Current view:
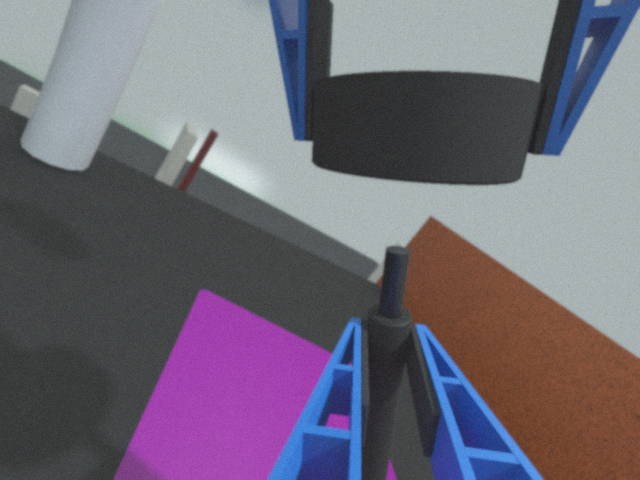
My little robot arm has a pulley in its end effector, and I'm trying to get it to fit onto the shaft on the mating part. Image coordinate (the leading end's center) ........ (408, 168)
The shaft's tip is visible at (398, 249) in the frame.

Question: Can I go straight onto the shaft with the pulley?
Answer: Yes. It's lined up and straight, so push it straight on.
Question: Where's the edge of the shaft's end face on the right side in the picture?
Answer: (410, 251)
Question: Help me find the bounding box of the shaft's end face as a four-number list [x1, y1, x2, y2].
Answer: [385, 245, 410, 254]
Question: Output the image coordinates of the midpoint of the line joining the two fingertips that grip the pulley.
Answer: (411, 146)
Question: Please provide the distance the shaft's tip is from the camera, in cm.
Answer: 10.9 cm
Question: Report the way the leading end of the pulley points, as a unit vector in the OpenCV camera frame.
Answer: [-0.05, 0.94, 0.33]
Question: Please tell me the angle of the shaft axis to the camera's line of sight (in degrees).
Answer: 71 degrees
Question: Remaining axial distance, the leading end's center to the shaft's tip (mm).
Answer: 26 mm
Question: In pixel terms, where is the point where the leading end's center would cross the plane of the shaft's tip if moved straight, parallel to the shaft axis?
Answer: (398, 249)
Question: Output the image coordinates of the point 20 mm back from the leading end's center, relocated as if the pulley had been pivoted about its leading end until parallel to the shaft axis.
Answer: (418, 96)
